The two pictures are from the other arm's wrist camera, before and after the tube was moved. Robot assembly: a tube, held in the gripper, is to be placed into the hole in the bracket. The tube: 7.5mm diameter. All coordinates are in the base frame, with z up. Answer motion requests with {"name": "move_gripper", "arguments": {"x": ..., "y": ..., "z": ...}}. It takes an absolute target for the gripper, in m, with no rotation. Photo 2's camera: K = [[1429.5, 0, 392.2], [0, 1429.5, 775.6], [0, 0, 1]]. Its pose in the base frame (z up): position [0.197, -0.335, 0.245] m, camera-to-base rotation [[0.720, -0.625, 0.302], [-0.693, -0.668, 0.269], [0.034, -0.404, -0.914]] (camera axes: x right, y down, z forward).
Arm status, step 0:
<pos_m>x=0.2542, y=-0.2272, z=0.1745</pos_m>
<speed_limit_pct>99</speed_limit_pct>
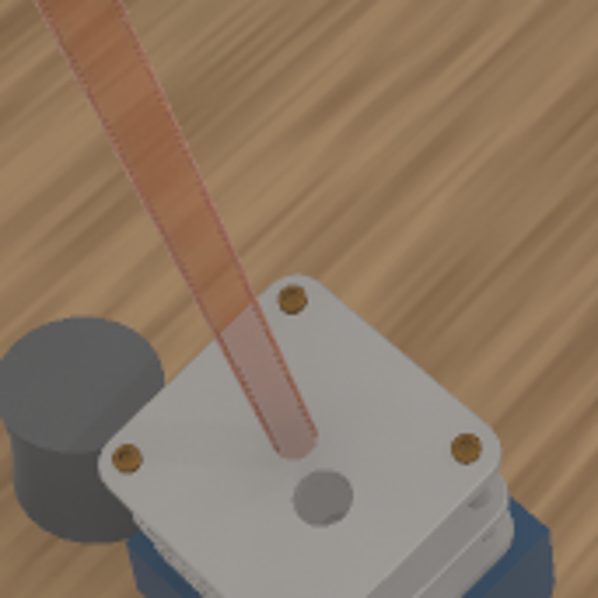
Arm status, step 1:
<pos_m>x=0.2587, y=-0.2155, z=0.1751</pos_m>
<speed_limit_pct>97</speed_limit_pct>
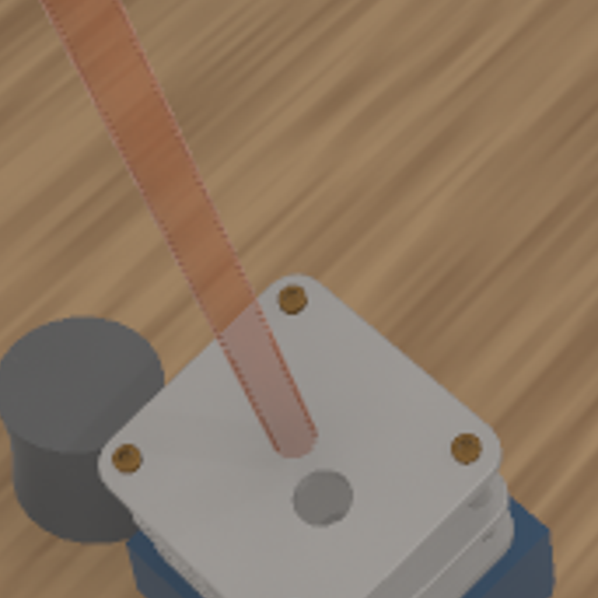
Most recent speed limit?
97%
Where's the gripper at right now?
x=0.2587, y=-0.2155, z=0.1751
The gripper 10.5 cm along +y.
{"name": "move_gripper", "arguments": {"x": 0.2587, "y": -0.1105, "z": 0.1751}}
